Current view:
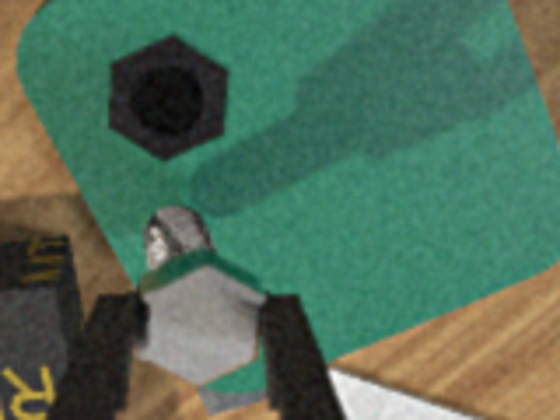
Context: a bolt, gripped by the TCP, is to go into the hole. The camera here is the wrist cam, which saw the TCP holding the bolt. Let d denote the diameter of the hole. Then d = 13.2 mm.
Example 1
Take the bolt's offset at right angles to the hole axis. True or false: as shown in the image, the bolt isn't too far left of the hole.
True
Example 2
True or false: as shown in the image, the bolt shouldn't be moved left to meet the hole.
False
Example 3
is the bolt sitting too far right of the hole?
yes
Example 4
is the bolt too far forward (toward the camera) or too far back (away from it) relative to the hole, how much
too far back, 22.4 mm
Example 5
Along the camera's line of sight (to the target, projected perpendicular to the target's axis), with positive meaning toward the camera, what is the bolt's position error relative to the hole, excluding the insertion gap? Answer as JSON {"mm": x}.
{"mm": -22.4}
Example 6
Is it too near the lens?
No
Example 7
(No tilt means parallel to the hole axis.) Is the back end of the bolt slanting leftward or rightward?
It slants rightward.
